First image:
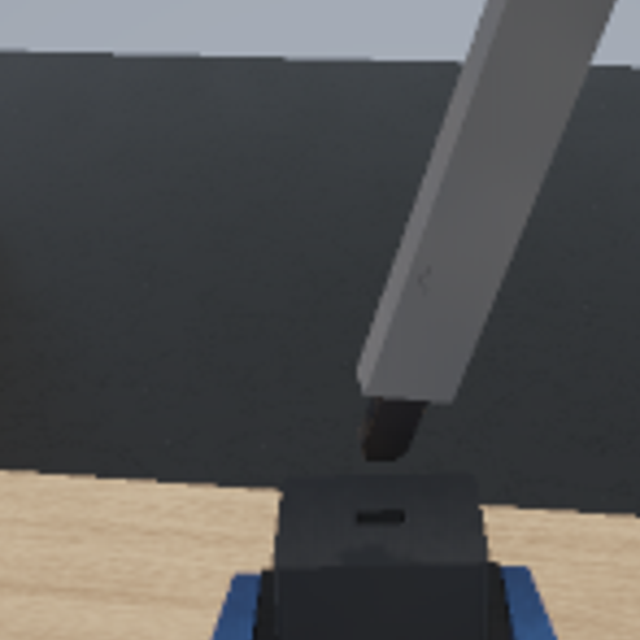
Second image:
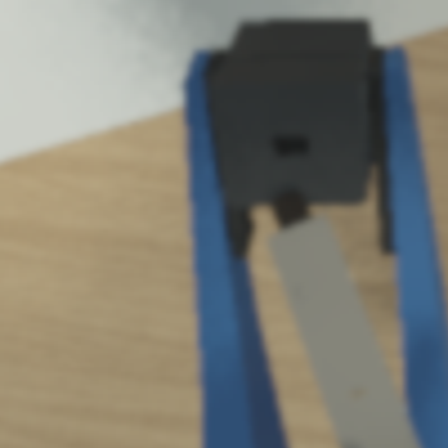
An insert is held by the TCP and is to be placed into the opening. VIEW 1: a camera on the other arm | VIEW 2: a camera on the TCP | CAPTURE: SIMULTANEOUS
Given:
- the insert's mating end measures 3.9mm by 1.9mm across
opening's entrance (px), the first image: (380, 517)
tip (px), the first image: (377, 456)
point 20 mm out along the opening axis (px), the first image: (374, 287)
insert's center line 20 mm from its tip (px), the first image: (460, 239)
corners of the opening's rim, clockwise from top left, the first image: (354, 511), (405, 509), (406, 523), (354, 524)
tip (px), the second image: (285, 197)
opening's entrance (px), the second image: (290, 146)
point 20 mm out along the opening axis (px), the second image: (269, 223)
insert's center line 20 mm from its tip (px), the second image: (328, 311)
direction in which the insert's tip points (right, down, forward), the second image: [-0.32, -0.69, 0.65]
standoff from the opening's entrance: 7.3 mm
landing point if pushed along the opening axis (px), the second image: (292, 171)
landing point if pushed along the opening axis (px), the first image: (379, 536)

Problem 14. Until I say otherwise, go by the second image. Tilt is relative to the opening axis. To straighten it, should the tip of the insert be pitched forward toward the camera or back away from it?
The tip should be pitched back away from the camera.

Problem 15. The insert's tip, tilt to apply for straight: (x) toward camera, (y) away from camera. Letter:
y

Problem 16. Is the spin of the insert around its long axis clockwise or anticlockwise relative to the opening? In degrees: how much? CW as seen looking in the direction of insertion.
Can't tell exactly from this view: probably between 5° anticlockwise and 39° anticlockwise. I'd look again from closer, or from another side.

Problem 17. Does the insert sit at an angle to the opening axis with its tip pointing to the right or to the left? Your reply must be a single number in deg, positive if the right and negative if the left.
-21

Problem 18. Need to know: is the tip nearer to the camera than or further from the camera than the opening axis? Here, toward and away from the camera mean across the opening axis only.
further

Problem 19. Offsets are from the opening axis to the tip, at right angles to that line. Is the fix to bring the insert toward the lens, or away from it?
Toward the lens, 2.9 mm.
